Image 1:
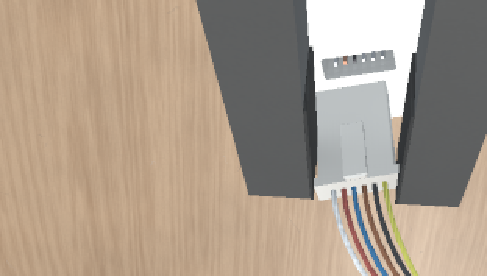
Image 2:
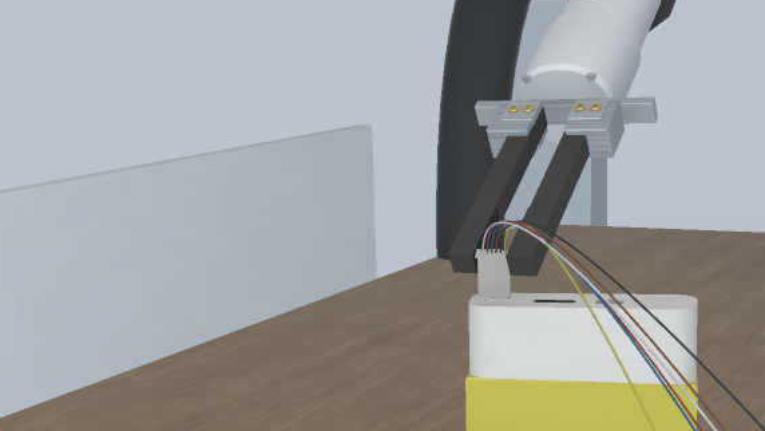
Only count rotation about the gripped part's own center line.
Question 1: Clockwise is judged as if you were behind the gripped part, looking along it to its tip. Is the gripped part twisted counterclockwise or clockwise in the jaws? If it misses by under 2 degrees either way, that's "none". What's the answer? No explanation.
counterclockwise

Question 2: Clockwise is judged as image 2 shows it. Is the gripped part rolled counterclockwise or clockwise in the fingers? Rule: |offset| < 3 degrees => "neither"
counterclockwise

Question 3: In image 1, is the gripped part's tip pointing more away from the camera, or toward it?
away

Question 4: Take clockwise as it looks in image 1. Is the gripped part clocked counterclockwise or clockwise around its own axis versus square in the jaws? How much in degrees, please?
counterclockwise, 12.8 degrees

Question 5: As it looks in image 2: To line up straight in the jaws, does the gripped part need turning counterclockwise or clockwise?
clockwise
